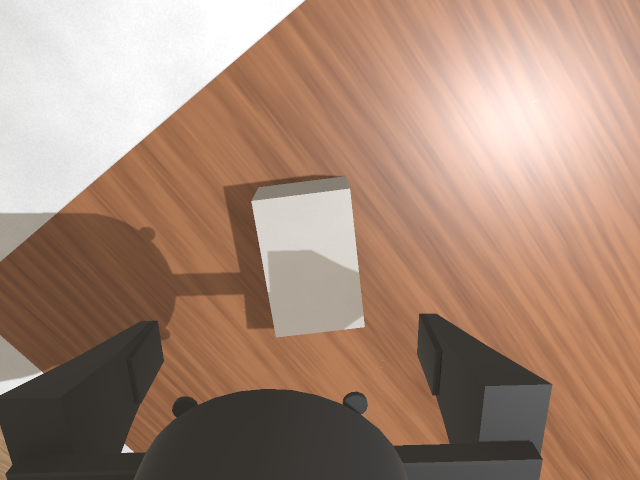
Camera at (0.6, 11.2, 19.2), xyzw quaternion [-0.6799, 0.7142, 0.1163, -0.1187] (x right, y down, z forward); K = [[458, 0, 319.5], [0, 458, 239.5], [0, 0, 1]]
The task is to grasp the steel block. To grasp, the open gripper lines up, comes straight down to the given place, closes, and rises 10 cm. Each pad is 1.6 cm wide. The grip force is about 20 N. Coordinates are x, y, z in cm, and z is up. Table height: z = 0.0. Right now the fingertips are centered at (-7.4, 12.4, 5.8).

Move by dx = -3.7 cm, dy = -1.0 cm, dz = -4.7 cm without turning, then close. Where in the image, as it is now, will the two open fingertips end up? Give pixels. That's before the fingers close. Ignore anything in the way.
(229, 354) and (416, 349)

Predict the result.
The fingers miss it, and close on air.
